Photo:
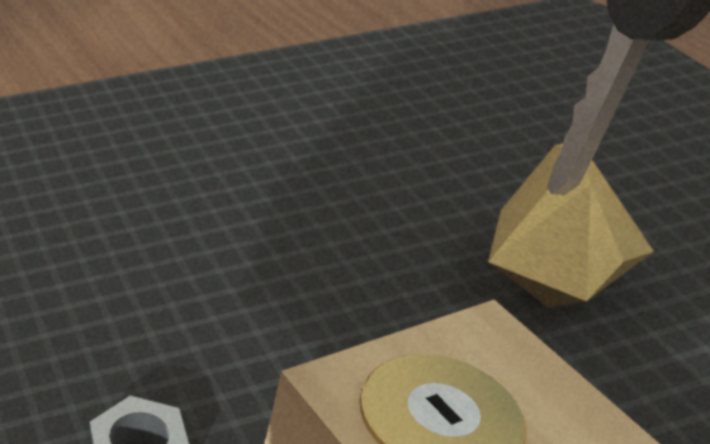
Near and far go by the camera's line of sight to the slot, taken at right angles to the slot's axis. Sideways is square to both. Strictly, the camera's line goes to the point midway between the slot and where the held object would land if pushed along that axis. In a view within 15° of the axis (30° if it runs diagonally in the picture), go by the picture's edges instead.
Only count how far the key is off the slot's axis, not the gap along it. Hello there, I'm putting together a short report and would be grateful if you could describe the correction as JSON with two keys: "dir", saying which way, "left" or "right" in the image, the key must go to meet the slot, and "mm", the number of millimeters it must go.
{"dir": "left", "mm": 1.7}

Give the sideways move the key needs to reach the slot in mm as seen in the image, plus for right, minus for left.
-1.7 mm

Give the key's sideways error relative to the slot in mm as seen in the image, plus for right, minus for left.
+1.7 mm

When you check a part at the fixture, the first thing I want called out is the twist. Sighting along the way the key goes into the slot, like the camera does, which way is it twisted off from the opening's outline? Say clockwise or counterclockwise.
clockwise

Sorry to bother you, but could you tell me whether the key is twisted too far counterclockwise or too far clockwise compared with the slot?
Clockwise

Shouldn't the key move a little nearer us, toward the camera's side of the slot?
Yes

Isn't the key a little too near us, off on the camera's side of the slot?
No

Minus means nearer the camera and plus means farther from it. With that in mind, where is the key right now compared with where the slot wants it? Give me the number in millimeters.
+2.2 mm
